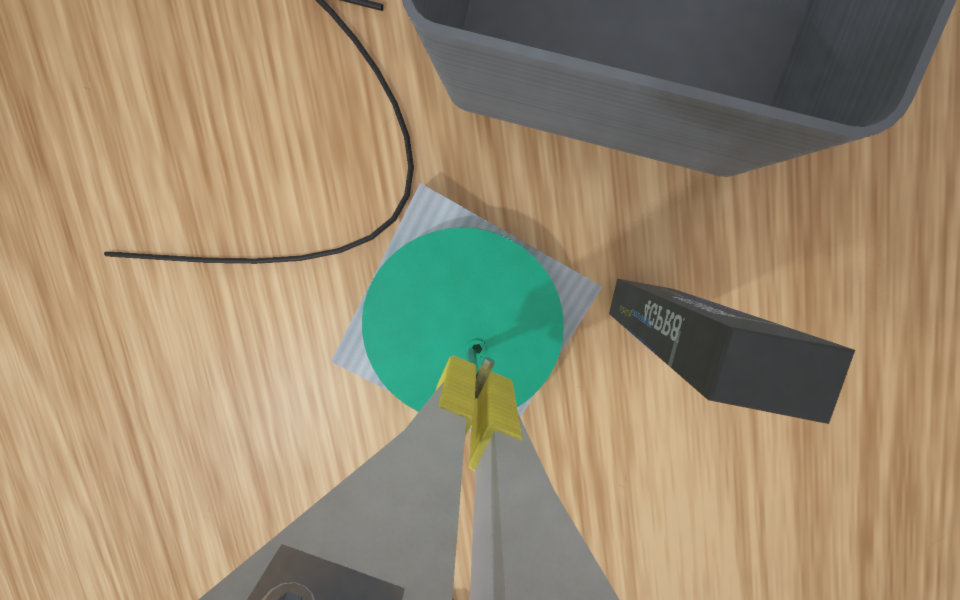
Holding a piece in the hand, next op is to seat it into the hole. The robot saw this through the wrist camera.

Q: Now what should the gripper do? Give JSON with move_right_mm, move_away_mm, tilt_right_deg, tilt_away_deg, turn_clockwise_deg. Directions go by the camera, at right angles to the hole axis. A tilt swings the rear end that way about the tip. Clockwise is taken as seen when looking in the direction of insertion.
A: {"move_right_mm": 2.4, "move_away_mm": -1.7, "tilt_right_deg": -4, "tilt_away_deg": -2, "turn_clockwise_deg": 5}
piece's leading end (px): [471, 352]
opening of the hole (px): [476, 348]
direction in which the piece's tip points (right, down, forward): [-0.08, -0.25, 0.97]
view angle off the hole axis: 19°
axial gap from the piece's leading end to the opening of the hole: 0 mm
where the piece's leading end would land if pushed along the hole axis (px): [471, 352]
